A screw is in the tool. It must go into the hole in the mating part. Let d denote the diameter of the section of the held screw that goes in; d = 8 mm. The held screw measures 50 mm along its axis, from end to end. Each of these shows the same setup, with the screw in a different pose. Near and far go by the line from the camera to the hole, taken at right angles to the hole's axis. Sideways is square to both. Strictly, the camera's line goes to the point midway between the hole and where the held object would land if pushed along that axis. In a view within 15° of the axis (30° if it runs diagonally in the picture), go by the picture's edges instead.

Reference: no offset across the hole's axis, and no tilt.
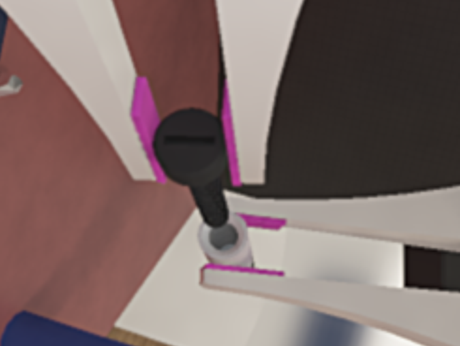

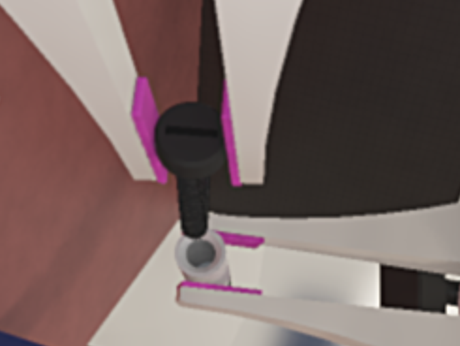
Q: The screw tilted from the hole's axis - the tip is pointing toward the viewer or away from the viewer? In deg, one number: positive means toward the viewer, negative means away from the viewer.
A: 2
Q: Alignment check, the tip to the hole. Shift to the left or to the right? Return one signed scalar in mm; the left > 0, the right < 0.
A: 0.7
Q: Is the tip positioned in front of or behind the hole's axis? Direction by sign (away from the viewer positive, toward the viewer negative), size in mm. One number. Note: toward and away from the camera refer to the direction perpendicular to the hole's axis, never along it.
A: 1.5
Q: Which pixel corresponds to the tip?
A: (194, 227)
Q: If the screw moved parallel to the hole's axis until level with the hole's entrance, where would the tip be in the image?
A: (200, 246)
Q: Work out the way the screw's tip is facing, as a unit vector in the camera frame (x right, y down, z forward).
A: [-0.09, 0.34, 0.94]

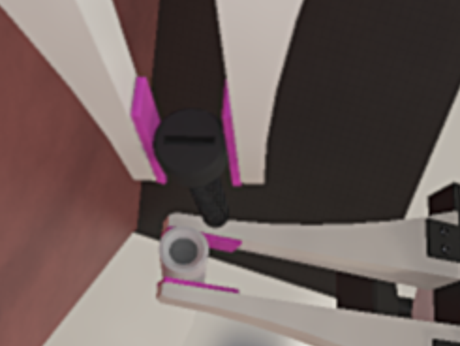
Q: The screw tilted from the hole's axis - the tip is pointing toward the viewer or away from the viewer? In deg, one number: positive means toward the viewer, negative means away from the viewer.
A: -6
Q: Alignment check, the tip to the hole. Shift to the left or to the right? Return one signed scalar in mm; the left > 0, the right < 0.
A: 9.1
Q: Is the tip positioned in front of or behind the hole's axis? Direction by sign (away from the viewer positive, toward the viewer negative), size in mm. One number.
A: 0.6
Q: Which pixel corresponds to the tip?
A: (216, 215)
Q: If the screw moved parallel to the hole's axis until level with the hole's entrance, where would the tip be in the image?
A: (211, 249)
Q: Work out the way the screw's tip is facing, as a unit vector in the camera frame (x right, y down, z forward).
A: [0.04, 0.24, 0.97]

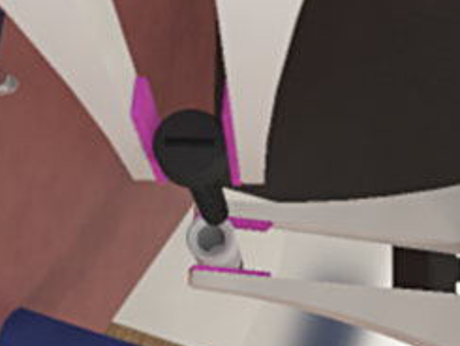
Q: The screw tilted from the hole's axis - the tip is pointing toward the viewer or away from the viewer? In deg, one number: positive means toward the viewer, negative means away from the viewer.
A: -1
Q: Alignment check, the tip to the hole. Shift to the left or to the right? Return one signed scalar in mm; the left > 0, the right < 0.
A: 4.1
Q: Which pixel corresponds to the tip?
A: (215, 213)
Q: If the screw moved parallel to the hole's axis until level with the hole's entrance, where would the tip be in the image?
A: (223, 236)
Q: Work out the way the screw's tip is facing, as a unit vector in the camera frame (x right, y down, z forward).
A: [0.04, 0.22, 0.98]

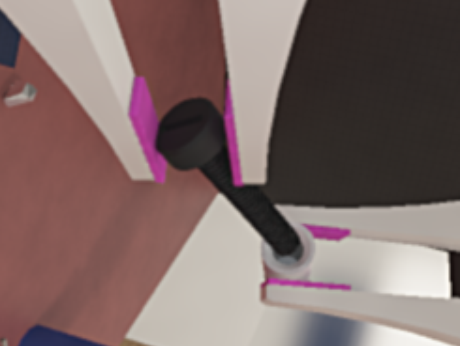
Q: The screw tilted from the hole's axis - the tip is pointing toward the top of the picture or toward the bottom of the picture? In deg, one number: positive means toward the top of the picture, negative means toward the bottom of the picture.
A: -17
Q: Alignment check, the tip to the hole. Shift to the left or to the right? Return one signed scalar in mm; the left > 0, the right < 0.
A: -0.2
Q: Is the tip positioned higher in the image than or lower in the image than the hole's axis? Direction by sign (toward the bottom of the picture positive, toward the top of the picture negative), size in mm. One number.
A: 2.7
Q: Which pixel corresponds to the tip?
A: (287, 244)
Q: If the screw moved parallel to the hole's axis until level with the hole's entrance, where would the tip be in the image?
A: (287, 256)
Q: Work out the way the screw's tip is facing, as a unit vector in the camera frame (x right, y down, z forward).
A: [0.47, 0.48, 0.74]

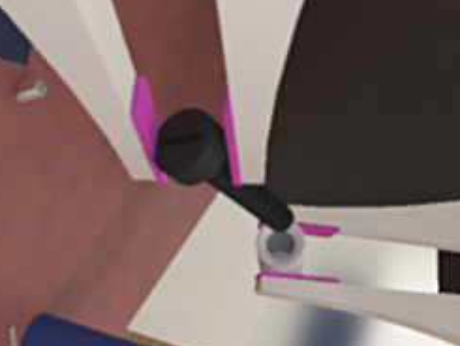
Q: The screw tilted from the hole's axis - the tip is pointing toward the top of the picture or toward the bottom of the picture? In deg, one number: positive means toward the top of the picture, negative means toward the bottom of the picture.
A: -4
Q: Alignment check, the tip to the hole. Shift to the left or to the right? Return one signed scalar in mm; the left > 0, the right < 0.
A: 0.3
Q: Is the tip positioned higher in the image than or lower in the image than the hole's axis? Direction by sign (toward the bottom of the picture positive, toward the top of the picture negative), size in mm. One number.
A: 0.5
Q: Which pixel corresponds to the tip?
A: (281, 219)
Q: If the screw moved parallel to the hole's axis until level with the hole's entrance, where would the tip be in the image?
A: (281, 244)
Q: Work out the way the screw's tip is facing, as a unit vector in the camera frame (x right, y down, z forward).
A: [0.44, 0.27, 0.85]
